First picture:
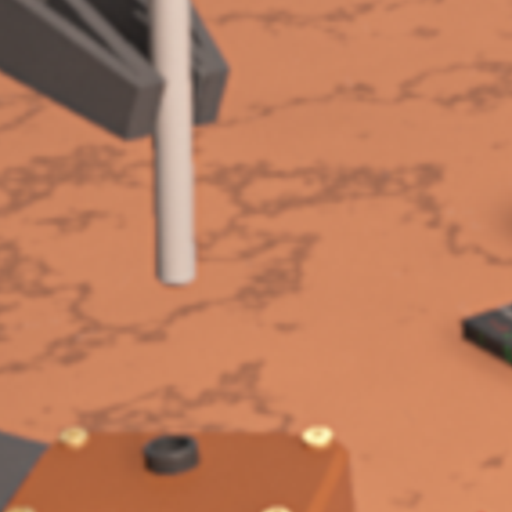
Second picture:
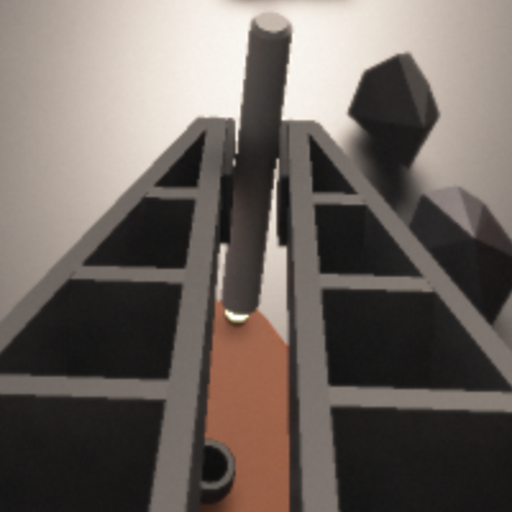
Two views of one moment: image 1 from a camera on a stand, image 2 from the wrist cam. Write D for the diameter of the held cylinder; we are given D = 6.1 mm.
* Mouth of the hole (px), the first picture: (170, 444)
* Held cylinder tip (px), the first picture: (175, 281)
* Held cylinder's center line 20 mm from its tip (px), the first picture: (172, 162)
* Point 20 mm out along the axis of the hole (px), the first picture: (155, 331)
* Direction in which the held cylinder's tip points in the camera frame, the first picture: [-0.01, 0.93, 0.36]
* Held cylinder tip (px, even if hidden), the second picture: (239, 303)
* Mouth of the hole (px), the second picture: (209, 464)
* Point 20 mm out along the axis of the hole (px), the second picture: (224, 390)
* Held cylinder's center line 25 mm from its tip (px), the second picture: (253, 185)
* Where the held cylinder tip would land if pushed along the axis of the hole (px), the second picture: (215, 419)
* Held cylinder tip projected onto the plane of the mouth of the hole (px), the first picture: (196, 458)

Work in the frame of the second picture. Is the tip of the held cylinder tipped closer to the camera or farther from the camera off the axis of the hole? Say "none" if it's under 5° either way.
none

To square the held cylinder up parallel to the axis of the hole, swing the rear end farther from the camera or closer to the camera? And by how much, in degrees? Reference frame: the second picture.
4° closer

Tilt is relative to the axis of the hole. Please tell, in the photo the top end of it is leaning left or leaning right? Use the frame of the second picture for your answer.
left

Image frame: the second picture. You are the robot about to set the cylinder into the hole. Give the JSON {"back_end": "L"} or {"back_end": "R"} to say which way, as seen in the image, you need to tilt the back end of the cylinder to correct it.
{"back_end": "R"}

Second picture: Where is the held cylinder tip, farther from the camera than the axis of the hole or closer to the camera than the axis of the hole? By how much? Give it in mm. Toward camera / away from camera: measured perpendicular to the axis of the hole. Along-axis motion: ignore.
7.9 mm farther

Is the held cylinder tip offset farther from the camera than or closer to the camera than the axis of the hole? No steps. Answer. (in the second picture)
Farther
